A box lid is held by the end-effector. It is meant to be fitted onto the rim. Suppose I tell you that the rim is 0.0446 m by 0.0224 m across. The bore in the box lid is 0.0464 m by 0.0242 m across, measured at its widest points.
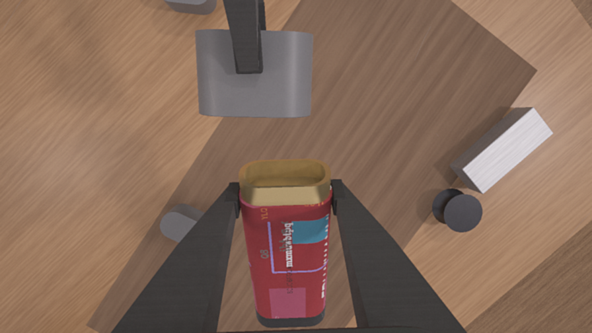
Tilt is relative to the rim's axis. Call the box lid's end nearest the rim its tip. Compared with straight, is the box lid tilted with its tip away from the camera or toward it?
It's tilted with its tip toward the camera.

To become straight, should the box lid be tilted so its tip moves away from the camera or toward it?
It should be tilted so its tip moves away from the camera.

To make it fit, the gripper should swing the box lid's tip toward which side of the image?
Right

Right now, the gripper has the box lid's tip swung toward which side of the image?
Left

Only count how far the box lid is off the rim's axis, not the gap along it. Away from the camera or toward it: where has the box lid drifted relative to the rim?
Away from it

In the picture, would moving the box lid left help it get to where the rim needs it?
No
